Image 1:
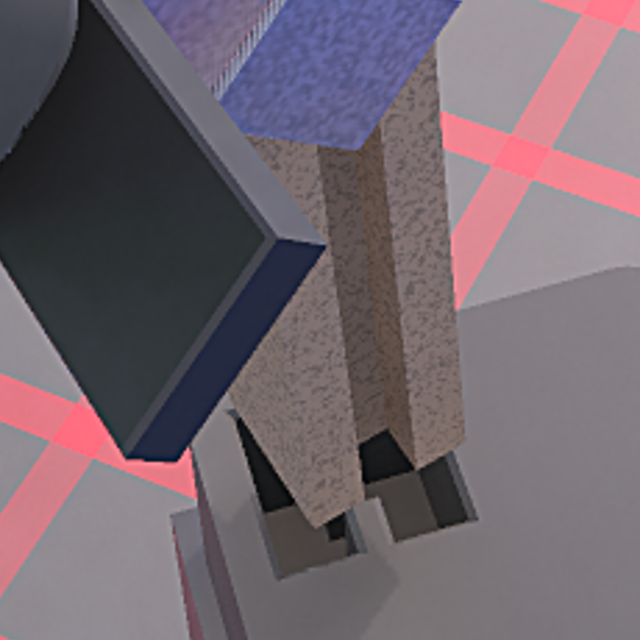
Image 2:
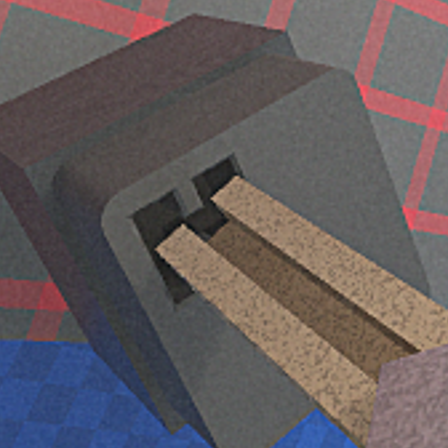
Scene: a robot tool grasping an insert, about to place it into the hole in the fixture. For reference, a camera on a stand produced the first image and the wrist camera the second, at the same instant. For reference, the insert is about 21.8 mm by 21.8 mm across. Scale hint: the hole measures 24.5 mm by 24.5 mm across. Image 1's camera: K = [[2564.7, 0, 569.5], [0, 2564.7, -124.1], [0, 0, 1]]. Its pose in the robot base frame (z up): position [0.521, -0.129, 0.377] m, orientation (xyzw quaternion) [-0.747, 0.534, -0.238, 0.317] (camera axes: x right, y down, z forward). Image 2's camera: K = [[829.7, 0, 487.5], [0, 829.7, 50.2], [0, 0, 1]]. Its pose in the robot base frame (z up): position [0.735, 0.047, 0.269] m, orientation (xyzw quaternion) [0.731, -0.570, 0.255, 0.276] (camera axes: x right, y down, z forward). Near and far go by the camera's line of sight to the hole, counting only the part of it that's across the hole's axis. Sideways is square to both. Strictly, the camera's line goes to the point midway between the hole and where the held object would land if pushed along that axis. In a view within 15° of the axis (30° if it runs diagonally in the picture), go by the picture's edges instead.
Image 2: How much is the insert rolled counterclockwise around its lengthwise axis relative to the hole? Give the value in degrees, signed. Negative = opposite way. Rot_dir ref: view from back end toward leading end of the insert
14
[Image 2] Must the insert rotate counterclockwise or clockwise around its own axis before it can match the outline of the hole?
Clockwise
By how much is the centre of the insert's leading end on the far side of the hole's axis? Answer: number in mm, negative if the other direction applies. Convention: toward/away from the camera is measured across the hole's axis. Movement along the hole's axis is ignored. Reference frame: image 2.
0
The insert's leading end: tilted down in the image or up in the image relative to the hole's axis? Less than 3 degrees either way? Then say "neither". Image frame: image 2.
Up
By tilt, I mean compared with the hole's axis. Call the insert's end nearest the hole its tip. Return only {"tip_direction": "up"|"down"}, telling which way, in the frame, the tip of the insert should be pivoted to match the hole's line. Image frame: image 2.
{"tip_direction": "down"}
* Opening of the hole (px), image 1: [349, 465]
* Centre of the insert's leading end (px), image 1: [347, 420]
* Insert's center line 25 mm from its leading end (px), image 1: [331, 309]
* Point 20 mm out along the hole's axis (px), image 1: [343, 372]
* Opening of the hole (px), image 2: [205, 231]
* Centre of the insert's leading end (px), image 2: [225, 243]
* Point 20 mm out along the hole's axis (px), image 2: [247, 257]
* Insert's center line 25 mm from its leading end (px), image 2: [280, 287]
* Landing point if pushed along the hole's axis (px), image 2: [205, 231]
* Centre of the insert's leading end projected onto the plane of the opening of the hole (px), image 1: [350, 465]
